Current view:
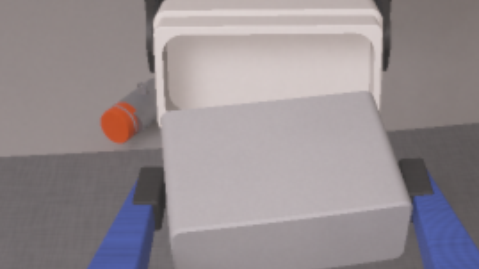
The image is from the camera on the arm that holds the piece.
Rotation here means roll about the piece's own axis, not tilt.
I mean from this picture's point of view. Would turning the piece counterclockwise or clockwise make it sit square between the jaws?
Counterclockwise
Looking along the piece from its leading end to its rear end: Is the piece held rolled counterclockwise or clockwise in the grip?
Counterclockwise
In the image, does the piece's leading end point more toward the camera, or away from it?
Away
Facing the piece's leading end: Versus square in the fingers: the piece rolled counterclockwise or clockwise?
Counterclockwise
